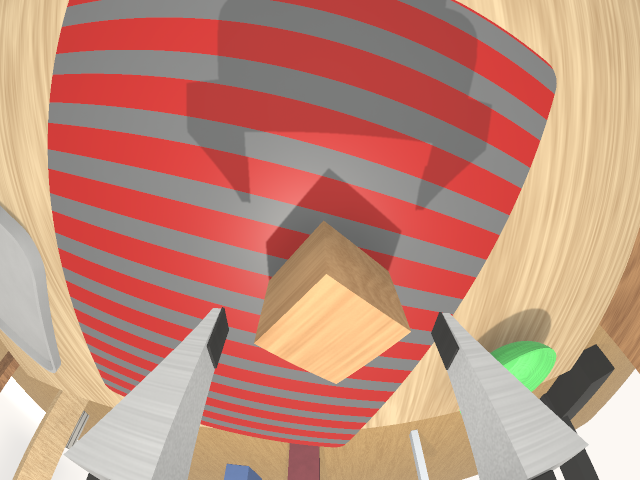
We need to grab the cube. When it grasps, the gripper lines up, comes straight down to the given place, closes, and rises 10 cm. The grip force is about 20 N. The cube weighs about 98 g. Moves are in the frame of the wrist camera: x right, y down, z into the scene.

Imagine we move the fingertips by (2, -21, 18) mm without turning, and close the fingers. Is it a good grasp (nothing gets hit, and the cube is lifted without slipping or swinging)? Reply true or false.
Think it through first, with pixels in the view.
Open fingertips: (240, 265) and (426, 270)
Their height above the table: 39 mm
Way in: clear.
The fingers overlap it by 16 mm from their tips.
They meet a corner or a slope.
That's too steep for friction to hold.
Answer: false
